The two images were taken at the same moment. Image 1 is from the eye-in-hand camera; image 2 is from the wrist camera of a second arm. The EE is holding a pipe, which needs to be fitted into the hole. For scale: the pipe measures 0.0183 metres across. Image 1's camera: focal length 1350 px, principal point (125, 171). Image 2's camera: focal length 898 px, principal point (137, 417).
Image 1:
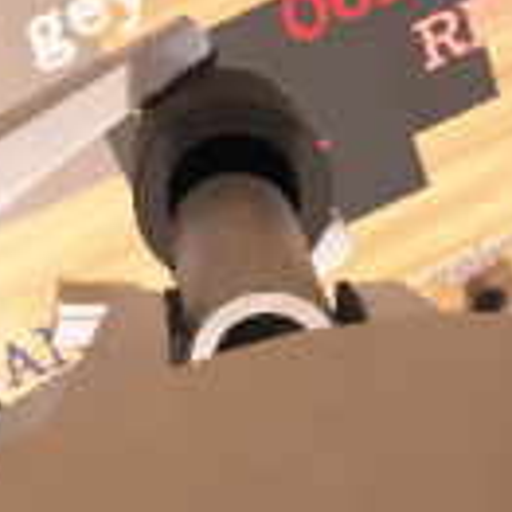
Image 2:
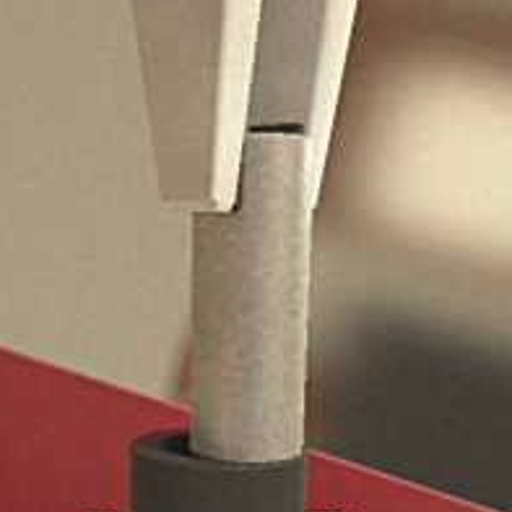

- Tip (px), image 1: (234, 232)
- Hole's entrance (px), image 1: (233, 198)
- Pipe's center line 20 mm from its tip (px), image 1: (245, 278)
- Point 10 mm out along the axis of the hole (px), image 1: (238, 218)
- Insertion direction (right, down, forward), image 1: [0.00, -0.26, 0.96]
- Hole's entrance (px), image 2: (216, 444)
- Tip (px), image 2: (245, 448)
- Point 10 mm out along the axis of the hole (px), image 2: (217, 385)
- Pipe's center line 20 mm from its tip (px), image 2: (248, 324)
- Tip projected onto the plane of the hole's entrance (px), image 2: (245, 448)
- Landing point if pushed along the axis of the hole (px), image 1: (234, 232)
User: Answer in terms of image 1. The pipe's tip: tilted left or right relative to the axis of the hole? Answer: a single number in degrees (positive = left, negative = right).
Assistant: 0.0
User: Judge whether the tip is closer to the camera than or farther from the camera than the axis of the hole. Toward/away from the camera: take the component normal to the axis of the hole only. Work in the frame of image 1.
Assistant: Farther
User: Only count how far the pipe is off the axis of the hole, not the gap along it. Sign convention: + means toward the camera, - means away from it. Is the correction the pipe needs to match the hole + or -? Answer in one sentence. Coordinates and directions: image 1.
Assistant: The correction is +.
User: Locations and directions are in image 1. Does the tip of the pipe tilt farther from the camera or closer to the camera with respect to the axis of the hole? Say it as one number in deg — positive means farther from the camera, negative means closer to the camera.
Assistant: 0.0
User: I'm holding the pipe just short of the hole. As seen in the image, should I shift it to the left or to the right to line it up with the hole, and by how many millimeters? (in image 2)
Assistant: To the left, 4.7 mm
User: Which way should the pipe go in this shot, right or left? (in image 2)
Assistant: It should go left.
